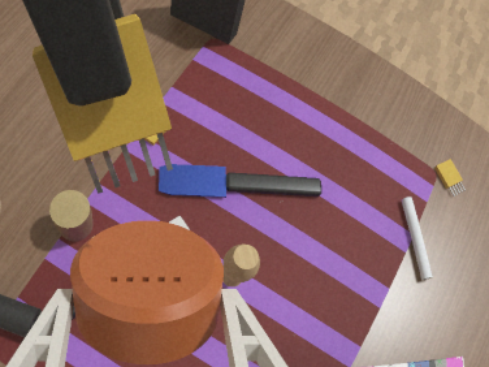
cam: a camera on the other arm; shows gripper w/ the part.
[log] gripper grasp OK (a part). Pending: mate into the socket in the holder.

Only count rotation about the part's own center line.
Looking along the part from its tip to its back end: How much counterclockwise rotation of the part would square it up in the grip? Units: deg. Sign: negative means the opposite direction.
+11
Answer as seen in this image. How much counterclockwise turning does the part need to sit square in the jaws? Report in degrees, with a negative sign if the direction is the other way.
-11
